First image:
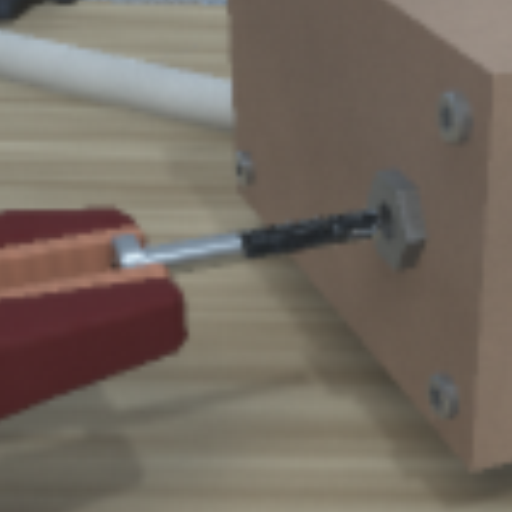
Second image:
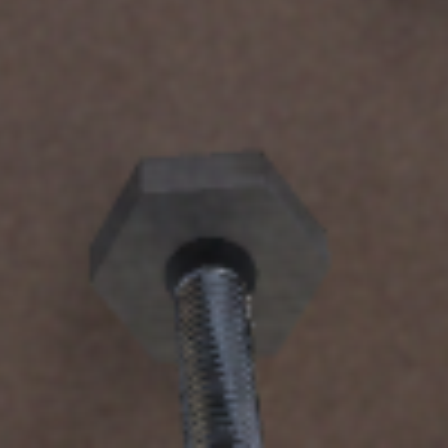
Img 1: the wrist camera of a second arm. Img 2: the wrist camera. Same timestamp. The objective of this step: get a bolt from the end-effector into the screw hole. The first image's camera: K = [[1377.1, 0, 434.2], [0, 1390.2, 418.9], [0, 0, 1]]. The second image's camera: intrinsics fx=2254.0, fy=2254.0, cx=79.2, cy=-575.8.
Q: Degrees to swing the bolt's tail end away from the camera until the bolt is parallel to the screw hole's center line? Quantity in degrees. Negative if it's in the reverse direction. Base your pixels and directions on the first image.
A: 0
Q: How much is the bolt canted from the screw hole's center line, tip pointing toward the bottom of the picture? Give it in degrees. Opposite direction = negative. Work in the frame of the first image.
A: 0
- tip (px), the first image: [374, 222]
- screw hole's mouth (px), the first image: [386, 221]
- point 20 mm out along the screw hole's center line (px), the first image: [185, 257]
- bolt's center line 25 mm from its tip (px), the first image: [118, 268]
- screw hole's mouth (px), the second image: [210, 275]
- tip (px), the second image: [210, 295]
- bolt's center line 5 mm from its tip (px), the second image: [218, 387]
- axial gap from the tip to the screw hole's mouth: 1.2 mm
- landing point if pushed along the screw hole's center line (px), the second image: [209, 274]
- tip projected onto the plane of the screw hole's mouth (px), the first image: [385, 220]
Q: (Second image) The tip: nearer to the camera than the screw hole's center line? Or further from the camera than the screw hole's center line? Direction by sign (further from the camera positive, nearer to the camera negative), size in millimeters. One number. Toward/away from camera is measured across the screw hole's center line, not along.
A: -0.1
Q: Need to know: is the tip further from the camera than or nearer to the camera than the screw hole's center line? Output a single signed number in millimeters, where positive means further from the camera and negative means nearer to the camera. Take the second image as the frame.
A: -0.1
